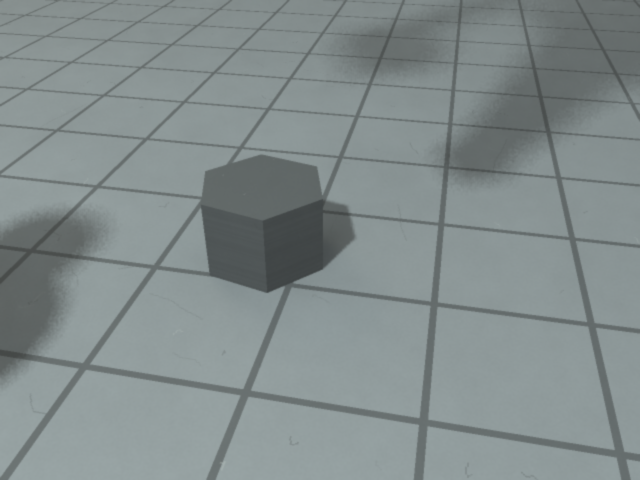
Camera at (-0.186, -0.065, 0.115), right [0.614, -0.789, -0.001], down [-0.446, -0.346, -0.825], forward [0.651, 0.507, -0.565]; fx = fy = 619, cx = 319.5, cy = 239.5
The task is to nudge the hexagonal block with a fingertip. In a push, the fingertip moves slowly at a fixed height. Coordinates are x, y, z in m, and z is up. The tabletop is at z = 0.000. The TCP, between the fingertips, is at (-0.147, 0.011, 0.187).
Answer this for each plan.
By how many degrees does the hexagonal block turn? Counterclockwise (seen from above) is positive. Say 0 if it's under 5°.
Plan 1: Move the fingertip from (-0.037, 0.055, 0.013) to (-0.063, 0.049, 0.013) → 0
